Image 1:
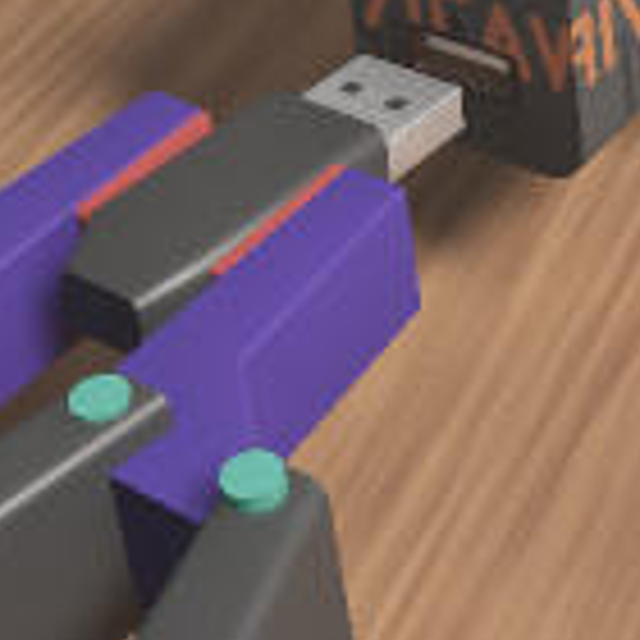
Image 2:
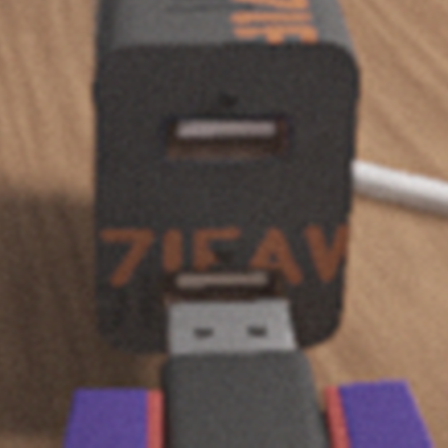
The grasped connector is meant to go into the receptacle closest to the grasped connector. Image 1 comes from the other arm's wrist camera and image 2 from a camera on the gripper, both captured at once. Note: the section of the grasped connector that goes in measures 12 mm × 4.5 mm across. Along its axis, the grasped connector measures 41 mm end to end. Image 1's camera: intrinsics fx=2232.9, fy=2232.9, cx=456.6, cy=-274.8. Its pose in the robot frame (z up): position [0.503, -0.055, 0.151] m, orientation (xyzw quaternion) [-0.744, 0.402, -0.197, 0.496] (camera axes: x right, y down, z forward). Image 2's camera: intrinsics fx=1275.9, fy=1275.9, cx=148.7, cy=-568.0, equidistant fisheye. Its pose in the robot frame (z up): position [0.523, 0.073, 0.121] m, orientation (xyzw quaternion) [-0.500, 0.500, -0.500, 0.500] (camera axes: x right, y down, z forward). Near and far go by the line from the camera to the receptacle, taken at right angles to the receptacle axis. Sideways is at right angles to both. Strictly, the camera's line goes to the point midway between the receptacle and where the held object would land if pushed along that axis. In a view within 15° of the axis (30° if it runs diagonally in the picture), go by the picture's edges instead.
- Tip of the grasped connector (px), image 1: (413, 89)
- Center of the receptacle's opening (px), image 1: (462, 64)
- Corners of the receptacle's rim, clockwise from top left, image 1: (410, 27), (511, 61), (515, 102), (416, 67)
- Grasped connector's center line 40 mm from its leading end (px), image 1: (111, 307)
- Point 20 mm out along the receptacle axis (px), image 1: (331, 176)
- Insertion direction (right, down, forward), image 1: [0.60, -0.40, 0.69]
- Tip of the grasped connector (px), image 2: (226, 319)
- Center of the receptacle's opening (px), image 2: (222, 289)
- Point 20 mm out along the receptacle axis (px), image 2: (232, 407)
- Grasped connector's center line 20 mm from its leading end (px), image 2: (240, 433)
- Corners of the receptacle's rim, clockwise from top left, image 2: (166, 274), (278, 272), (277, 303), (166, 306)
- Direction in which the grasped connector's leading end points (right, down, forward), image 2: [-0.01, 0.09, 1.00]
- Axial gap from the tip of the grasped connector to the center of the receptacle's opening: 7.6 mm
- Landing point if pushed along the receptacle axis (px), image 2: (222, 277)
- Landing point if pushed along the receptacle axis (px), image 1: (460, 49)
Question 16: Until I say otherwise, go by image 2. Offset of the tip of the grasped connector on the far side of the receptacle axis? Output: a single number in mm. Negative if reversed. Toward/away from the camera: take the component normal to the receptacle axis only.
-1.8
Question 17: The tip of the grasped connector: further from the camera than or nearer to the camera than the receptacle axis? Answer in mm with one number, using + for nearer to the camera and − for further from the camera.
+1.8
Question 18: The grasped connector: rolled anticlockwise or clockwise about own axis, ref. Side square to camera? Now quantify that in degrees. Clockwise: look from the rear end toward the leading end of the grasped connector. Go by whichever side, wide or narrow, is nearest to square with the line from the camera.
Clockwise, 6°
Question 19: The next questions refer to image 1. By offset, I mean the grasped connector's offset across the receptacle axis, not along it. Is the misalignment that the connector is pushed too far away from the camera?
No
